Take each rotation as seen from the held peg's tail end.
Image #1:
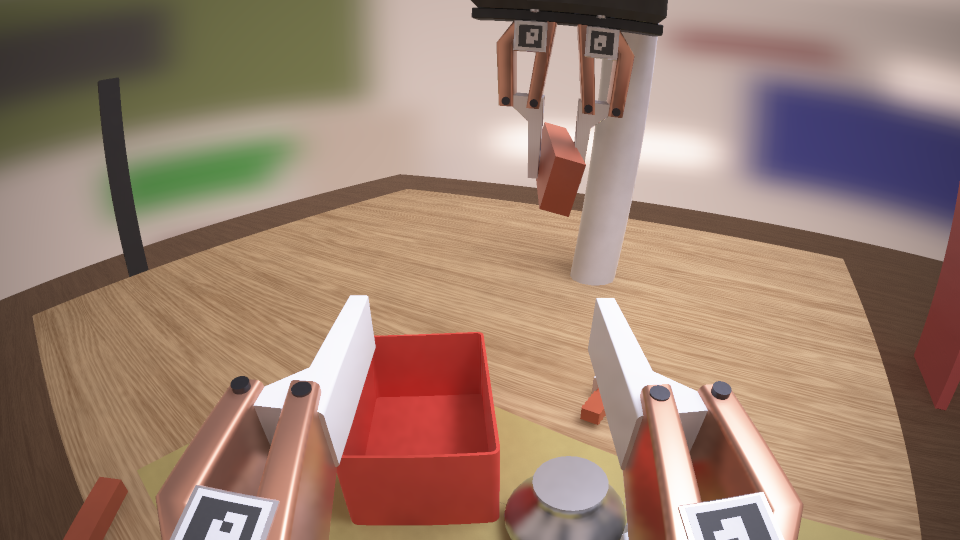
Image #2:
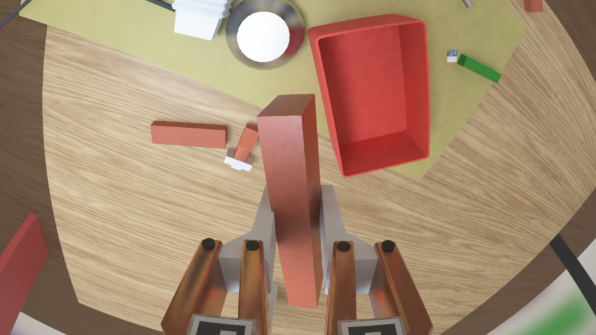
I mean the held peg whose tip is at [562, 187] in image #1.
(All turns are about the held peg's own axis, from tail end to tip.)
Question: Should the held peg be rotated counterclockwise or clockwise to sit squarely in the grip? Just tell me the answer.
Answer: clockwise

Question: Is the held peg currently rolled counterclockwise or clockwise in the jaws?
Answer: counterclockwise
